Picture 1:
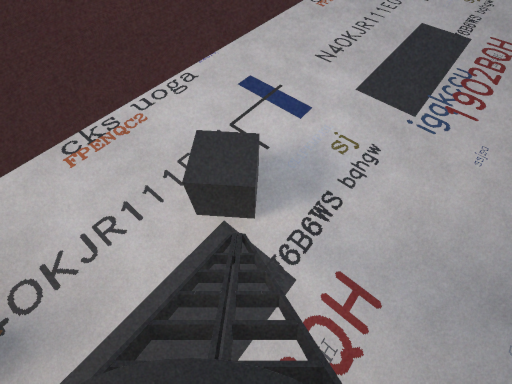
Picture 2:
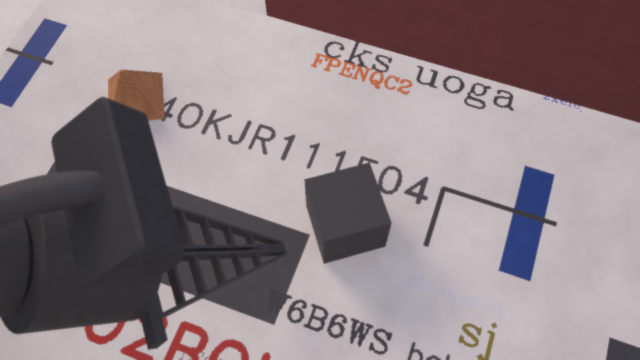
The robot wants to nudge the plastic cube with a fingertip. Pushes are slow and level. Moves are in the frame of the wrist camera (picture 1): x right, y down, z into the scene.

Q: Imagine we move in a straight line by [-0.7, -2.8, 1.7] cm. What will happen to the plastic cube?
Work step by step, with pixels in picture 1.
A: The push goes from [237, 236] to [229, 190].
In picture 1, it goes mostly up.
The center of mass is at [226, 176].
The push's line passes through the center of mass.
Pushing up, through the center of mass, slides it with almost no turn.
Answer: It slides along with almost no turn.

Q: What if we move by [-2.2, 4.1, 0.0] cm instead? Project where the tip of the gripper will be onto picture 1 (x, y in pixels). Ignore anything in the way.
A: [200, 305]

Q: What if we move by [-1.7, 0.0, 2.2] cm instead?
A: [214, 231]

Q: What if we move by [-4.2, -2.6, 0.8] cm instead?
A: [172, 192]
